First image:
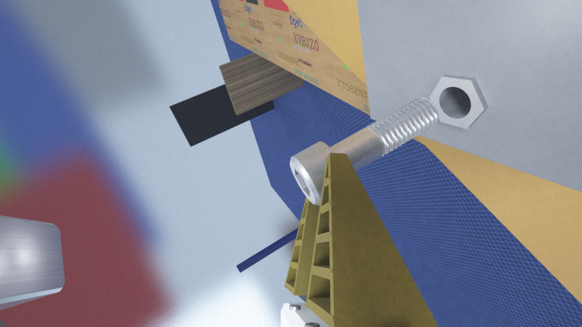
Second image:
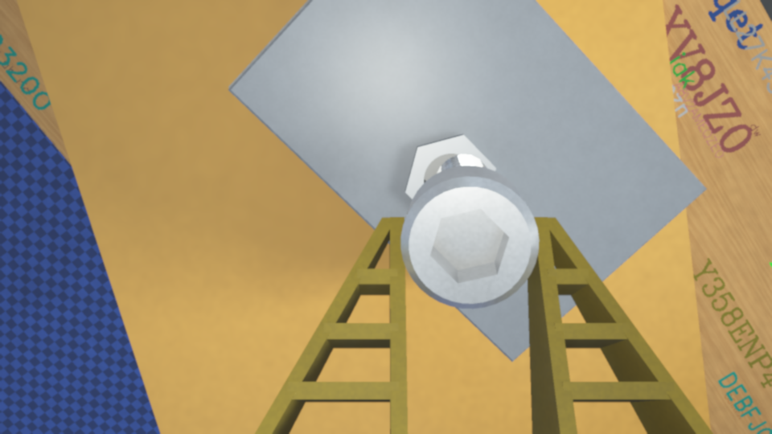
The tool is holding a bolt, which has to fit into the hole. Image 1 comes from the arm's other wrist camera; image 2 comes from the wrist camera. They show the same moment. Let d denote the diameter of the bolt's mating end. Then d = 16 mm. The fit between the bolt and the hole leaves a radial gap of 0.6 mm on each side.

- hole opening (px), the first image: (454, 103)
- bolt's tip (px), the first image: (426, 111)
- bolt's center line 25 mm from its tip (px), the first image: (385, 135)
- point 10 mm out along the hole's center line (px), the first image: (440, 110)
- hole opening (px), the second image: (450, 180)
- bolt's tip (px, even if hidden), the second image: (463, 181)
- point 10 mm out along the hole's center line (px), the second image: (453, 185)
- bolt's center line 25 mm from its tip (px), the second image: (464, 197)
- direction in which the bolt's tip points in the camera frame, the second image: [0.10, -0.22, 0.97]
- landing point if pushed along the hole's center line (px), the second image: (455, 170)
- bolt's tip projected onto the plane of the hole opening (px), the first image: (452, 96)
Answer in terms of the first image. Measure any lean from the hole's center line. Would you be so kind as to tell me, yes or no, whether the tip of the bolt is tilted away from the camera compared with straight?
No
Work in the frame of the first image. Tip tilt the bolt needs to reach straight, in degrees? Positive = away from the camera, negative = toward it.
+5.9°
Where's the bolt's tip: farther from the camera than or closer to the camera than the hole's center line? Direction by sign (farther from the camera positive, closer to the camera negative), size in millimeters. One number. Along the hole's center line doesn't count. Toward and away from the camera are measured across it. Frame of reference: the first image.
-1.3
